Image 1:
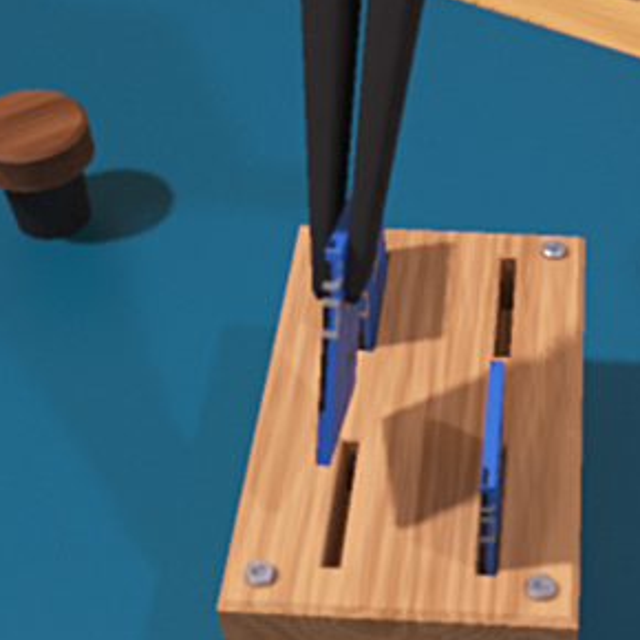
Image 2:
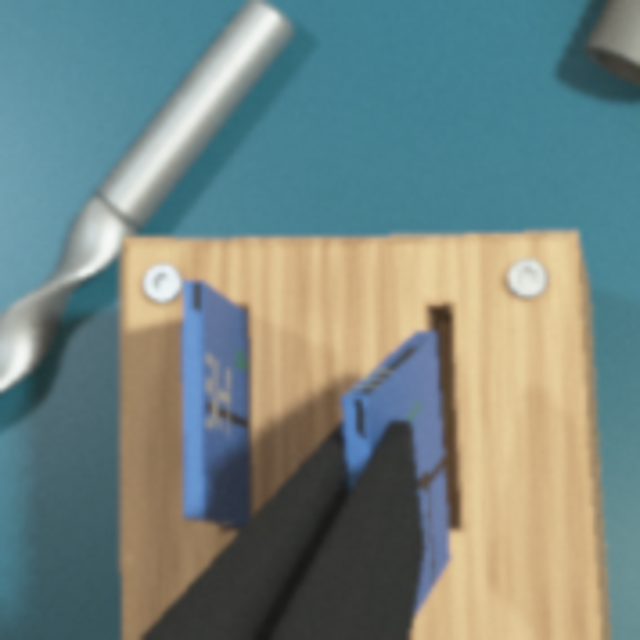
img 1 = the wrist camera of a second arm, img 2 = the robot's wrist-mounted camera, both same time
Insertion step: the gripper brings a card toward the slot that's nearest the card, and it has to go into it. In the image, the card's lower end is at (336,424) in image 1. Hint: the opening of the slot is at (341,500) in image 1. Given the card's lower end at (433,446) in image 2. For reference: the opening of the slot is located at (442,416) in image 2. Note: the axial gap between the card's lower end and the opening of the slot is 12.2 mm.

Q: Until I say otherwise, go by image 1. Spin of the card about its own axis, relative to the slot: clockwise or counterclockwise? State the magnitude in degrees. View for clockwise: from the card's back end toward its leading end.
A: Clockwise, 2 deg
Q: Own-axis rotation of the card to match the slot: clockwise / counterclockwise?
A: Counterclockwise
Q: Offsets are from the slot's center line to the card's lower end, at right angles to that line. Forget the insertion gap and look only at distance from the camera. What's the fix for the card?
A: Move it toward the camera.
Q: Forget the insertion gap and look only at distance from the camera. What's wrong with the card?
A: Too far from the camera.
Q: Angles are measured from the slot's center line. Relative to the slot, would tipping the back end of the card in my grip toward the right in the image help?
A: No
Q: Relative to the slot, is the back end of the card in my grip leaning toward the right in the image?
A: Yes
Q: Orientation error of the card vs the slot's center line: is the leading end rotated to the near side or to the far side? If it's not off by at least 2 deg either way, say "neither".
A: Near side
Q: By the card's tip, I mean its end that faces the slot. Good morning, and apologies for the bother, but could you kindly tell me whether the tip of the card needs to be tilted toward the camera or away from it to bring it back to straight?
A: Away
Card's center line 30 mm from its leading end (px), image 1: (347,230)
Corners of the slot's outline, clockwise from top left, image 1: (341,438), (359,439), (340,566), (321,565)
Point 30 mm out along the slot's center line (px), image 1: (324,358)
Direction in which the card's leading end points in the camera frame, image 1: [-0.11, 0.83, 0.54]
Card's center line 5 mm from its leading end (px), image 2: (423,458)
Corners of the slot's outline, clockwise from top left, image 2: (425,304), (451,303), (460,529), (434,529)
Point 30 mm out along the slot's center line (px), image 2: (405,385)
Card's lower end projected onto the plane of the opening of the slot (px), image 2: (446,455)
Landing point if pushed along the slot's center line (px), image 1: (342,478)
